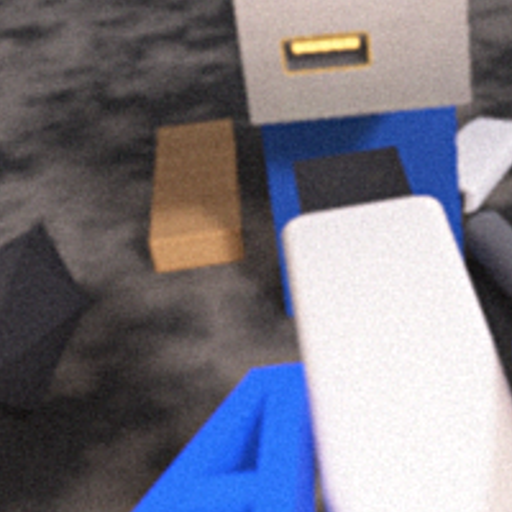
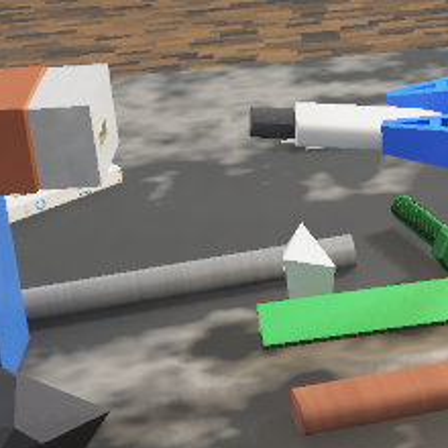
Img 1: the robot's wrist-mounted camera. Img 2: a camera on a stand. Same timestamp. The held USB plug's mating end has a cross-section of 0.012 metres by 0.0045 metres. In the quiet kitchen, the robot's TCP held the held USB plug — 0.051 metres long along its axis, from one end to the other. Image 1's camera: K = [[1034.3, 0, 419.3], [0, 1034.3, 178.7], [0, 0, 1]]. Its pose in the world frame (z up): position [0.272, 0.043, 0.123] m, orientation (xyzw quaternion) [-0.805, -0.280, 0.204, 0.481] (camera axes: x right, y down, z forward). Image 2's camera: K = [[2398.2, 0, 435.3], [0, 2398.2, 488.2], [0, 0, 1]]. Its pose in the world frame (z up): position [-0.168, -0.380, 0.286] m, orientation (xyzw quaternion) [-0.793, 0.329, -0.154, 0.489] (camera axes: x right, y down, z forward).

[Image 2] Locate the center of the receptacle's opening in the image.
(102, 133)

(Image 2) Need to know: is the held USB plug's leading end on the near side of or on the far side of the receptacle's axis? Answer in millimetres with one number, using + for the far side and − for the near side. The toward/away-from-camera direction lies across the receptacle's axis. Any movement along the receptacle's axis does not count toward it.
+1.2

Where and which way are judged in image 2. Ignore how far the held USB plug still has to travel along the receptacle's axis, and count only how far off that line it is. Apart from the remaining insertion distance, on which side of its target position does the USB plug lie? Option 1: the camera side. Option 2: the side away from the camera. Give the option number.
2

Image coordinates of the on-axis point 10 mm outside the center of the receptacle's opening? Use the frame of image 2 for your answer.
(139, 130)

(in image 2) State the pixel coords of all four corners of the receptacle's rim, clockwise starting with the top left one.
(104, 116), (107, 134), (100, 150), (98, 132)

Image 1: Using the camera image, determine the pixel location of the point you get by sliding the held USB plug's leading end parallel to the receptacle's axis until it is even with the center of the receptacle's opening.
(335, 51)

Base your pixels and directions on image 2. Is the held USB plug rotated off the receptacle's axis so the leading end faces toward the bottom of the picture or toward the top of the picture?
up

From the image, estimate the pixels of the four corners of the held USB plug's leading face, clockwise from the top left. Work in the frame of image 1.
(291, 160), (396, 143), (398, 175), (296, 192)

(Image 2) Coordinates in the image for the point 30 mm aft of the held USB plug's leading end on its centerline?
(361, 127)

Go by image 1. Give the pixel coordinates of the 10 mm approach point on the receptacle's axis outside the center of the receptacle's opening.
(328, 76)

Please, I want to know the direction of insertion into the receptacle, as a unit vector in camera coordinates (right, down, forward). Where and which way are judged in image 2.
[-1.00, 0.06, 0.05]

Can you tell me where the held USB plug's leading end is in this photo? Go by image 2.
(249, 121)

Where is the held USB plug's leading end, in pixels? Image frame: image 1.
(346, 168)

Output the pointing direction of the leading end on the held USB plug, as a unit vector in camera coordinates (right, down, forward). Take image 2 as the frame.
[-0.99, -0.03, -0.10]

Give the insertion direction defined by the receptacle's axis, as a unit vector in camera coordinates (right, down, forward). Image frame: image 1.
[-0.10, -0.45, 0.89]

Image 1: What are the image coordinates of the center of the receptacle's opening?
(326, 52)

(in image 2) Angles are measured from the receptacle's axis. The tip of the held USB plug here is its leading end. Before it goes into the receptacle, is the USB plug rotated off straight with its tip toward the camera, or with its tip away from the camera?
It's rotated with its tip toward the camera.

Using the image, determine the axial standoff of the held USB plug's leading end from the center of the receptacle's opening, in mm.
39.6 mm

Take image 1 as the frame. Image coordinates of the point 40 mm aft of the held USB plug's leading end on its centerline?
(417, 435)

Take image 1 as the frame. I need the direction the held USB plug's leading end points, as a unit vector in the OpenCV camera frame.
[-0.21, -0.57, 0.80]

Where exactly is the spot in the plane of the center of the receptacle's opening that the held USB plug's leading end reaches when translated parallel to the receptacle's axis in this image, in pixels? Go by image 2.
(103, 131)

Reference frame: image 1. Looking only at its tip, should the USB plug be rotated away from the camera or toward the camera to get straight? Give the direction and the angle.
Away from the camera, 9°

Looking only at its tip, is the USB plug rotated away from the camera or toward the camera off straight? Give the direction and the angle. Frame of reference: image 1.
Toward the camera, 9°
